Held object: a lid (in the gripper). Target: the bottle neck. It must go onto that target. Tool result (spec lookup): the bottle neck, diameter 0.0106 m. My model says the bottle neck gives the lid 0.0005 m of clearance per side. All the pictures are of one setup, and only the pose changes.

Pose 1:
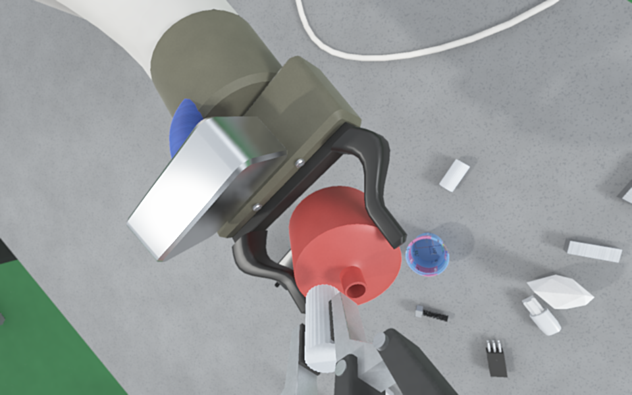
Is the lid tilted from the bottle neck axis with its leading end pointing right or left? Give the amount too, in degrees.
6° right
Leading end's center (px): (323, 298)

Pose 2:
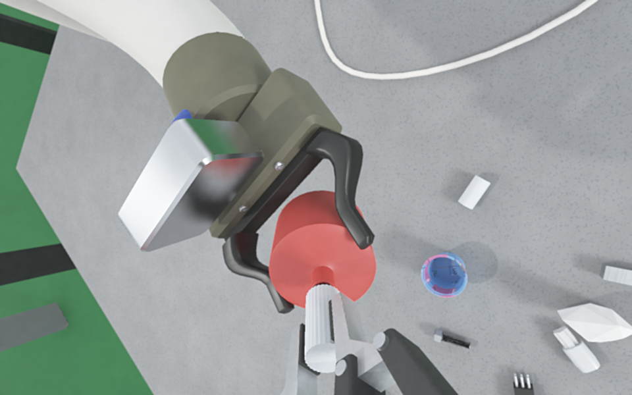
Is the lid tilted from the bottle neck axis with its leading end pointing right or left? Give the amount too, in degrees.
0°
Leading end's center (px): (323, 298)

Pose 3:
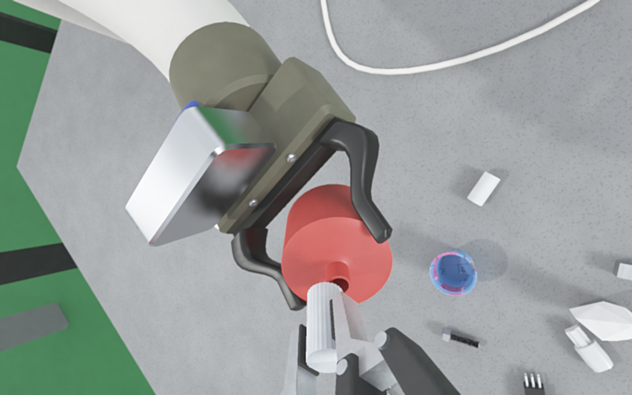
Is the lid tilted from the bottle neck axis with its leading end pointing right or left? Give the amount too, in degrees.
1° right
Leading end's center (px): (325, 294)

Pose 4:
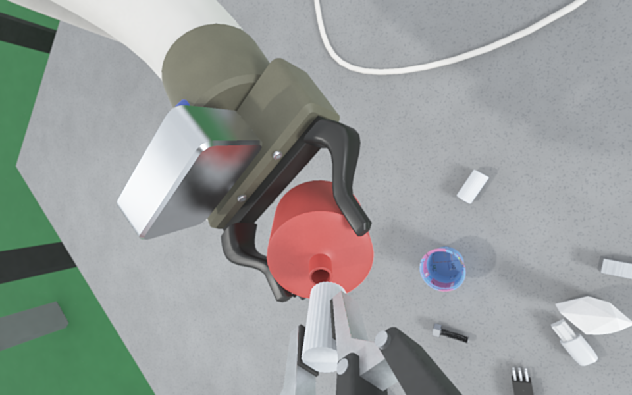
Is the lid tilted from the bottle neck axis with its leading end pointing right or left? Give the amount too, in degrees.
6° right
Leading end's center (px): (328, 294)

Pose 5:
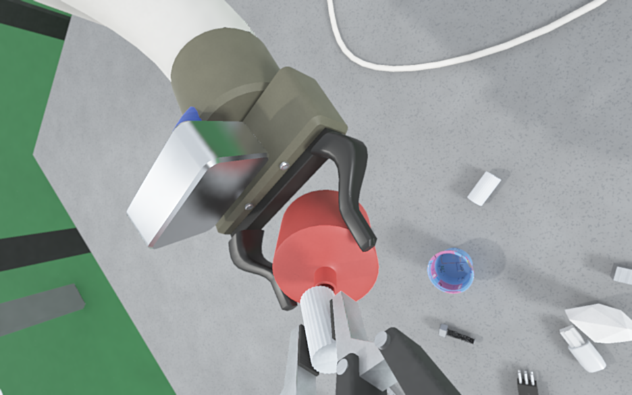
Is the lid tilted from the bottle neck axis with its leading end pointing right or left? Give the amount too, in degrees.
11° left
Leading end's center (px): (317, 300)

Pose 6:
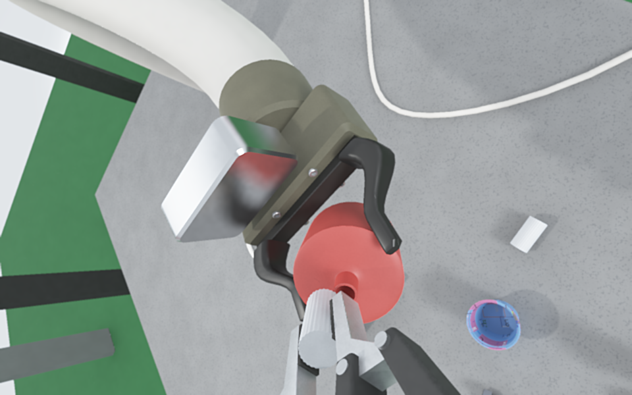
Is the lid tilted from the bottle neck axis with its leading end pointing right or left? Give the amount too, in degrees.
3° left
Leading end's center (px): (324, 305)

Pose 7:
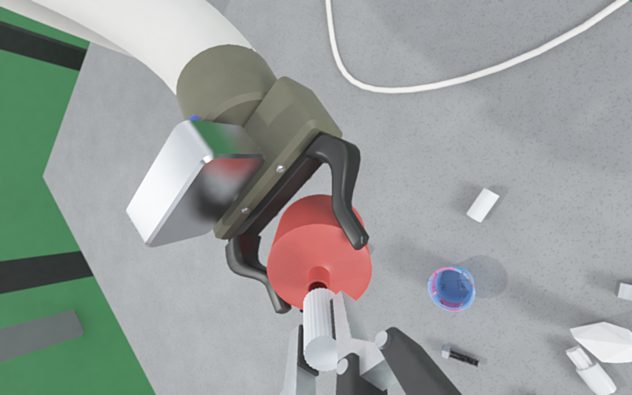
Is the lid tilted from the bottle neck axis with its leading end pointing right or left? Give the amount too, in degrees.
5° left
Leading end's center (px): (320, 303)

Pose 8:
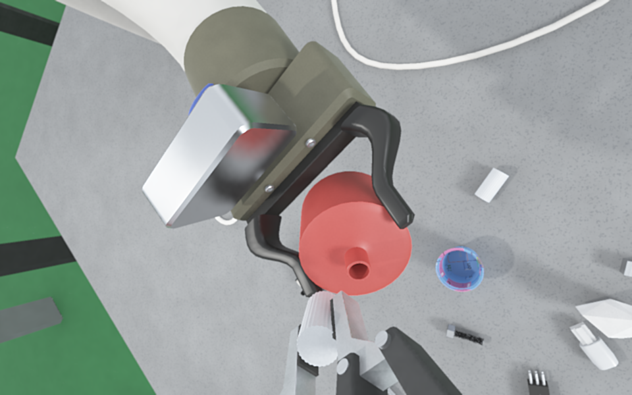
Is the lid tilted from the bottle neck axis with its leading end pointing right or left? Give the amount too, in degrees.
4° right
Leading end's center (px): (324, 307)
